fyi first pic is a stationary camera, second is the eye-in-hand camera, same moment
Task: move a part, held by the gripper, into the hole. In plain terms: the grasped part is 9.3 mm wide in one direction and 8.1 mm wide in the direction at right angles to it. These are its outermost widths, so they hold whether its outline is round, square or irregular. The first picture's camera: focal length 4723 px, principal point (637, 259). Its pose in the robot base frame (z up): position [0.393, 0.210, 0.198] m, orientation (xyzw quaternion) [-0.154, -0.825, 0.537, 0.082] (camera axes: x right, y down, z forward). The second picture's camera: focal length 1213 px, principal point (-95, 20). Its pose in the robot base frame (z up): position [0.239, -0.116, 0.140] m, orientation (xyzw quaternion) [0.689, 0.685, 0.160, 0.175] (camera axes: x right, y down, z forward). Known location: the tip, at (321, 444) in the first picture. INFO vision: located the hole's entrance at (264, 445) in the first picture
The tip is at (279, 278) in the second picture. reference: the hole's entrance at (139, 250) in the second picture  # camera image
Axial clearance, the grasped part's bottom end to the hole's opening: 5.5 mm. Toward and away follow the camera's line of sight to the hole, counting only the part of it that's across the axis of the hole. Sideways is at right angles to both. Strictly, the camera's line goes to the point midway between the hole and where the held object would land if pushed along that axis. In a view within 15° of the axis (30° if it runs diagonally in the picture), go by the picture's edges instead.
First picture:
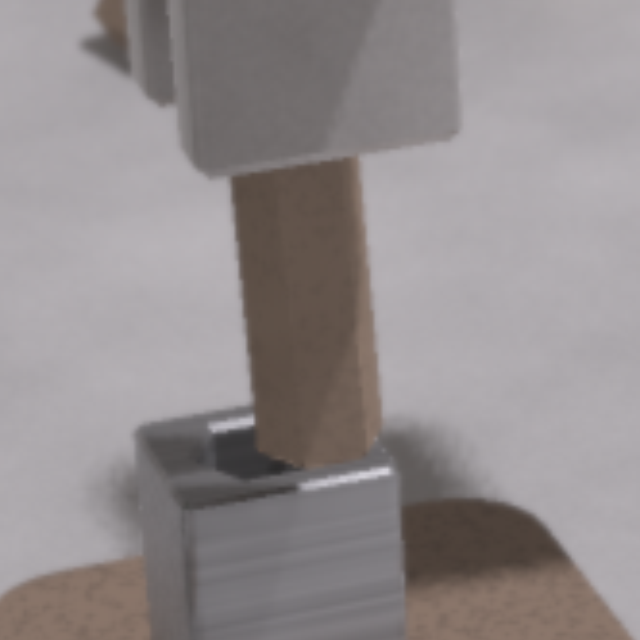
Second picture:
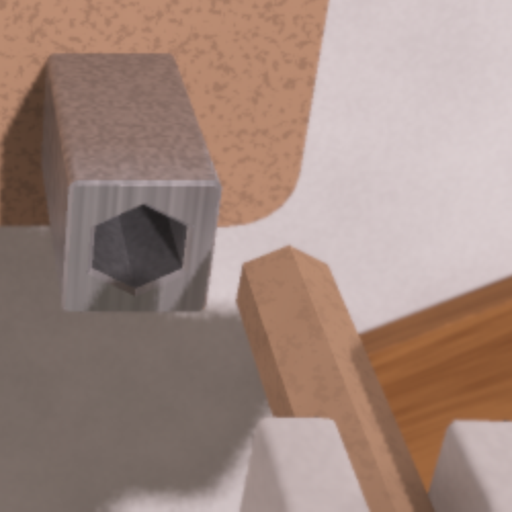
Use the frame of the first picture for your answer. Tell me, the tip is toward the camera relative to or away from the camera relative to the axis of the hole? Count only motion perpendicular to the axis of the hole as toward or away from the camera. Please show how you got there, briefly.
The first picture: tip at (321, 444), hole at (264, 445)
The second picture: tip at (279, 278), hole at (139, 250)
Let g be the gap along the axis, d the offset away from the first picture's camera, and s the offset to the right in the first picture
s ≈ 4.2 mm
In the first picture it looks -0.3 mm out along the axis: 0.9 g + 0.44 d = -0.3
In the second picture it looks 12.3 mm across the axis (right is positive): -0.87 d + 0.5 s = 12.3
Solving: g = 5.4 mm, d = -11.7 mm
So: toward
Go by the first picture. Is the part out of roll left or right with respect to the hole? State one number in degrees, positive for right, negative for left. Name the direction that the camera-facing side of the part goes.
-1
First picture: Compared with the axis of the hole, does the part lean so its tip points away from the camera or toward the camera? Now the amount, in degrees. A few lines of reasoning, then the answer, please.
If it were straight, the part would be seen about 64° from end-on
It's seen about 63° from end-on
Its back end leans 64 - 63 = 1° toward the camera, so its tip points away from the camera
So: away, 1°
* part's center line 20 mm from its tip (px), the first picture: (296, 190)
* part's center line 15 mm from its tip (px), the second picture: (324, 396)
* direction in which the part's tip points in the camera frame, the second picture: [0.02, -0.49, 0.87]
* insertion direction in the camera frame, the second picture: [0.02, -0.46, 0.89]
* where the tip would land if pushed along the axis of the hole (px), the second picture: (265, 242)
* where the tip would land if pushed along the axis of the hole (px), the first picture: (325, 513)
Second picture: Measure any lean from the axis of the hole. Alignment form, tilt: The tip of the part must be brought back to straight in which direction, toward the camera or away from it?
The tip must be brought back 2° away from the camera.
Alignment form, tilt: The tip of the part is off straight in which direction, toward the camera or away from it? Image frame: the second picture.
The tip is off straight by 2° toward the camera.
